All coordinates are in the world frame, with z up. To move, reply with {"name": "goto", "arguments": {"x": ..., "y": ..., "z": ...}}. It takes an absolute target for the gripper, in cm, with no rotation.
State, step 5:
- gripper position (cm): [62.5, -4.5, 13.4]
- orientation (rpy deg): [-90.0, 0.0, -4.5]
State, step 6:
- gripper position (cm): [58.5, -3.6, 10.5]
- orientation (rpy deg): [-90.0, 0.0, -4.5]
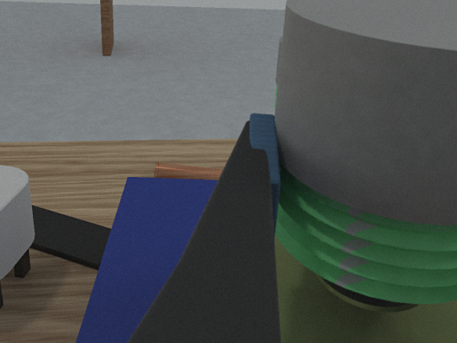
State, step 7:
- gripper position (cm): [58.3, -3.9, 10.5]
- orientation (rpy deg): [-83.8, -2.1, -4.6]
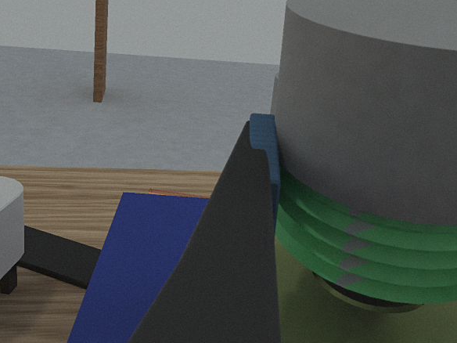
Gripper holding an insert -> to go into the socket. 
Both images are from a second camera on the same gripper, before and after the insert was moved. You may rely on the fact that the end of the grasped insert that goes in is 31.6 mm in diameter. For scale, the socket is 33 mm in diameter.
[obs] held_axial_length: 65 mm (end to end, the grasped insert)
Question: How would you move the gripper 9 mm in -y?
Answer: {"name": "goto", "arguments": {"x": 58.3, "y": -4.8, "z": 10.5}}
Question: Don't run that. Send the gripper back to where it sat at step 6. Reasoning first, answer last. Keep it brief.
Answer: Now at [58.3, -3.9, 10.5]
Move by [0.2, 0.3, 0.0]
x: 58.3 + 0.2 = 58.5
y: -3.9 + 0.3 = -3.6
z: 10.5 + 0.0 = 10.5
Answer: {"name": "goto", "arguments": {"x": 58.5, "y": -3.6, "z": 10.5}}
